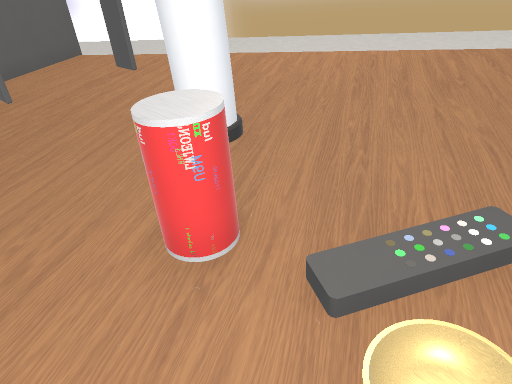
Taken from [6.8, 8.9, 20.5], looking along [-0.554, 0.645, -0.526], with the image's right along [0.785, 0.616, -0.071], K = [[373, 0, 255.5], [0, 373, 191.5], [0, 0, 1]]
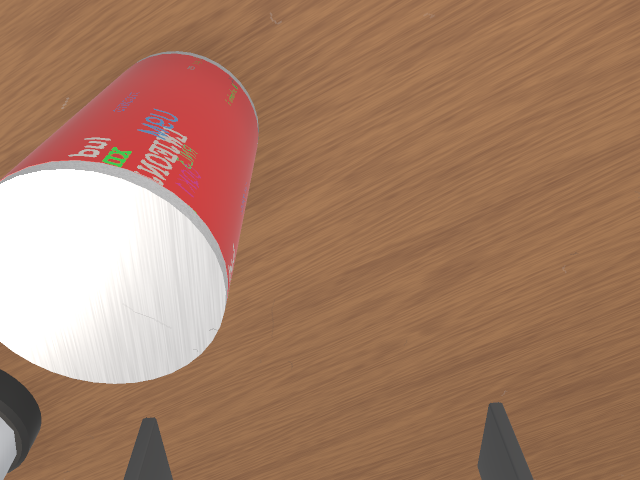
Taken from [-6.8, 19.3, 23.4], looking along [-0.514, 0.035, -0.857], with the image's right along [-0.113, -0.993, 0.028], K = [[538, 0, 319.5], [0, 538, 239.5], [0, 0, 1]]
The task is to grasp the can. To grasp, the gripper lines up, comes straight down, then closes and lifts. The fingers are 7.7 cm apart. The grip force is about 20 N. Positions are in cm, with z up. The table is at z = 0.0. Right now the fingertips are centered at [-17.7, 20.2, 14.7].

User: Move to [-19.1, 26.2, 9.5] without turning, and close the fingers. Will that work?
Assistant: No
